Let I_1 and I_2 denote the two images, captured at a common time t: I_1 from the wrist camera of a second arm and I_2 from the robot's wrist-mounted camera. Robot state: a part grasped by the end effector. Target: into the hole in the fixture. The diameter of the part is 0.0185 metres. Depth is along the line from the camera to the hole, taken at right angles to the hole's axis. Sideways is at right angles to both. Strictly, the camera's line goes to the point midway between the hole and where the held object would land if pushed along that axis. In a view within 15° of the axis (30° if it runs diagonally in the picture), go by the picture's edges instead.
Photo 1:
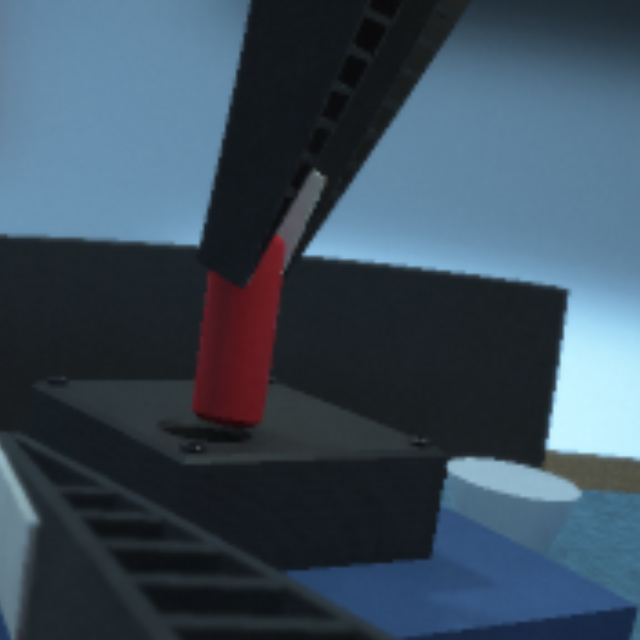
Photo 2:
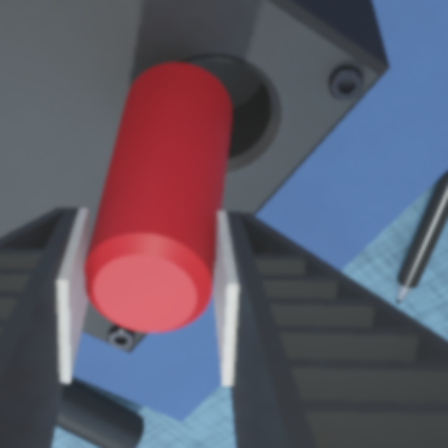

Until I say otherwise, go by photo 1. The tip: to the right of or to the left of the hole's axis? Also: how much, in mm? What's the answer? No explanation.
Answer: right, 5.3 mm
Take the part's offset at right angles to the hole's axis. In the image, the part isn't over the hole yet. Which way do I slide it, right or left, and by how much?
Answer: Left, 5.3 mm
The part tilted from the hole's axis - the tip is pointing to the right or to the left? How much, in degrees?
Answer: left, 3 degrees
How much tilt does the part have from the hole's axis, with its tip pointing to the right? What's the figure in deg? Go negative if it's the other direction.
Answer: -3
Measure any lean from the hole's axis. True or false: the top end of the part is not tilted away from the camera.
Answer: False
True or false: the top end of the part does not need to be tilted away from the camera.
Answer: True
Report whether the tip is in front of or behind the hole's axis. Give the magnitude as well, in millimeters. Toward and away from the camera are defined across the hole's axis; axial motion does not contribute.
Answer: behind, 4.0 mm
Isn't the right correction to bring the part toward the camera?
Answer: Yes
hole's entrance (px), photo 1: (204, 429)
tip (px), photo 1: (226, 422)
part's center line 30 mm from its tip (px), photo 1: (241, 304)
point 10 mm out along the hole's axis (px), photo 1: (207, 390)
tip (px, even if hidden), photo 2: (179, 106)
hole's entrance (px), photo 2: (212, 117)
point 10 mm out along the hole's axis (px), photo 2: (213, 150)
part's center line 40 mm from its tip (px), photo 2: (152, 255)
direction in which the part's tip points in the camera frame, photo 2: [0.10, -0.74, 0.67]
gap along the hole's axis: 1.8 mm
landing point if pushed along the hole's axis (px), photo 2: (179, 100)
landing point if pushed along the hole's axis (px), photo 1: (225, 429)
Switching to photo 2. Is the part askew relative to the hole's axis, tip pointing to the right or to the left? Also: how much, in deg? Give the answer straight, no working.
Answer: right, 5 degrees
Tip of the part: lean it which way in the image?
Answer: Left
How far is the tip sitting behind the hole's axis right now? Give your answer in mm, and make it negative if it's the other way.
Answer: -3.5
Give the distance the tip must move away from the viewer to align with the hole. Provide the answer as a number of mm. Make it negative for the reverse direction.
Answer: 3.5
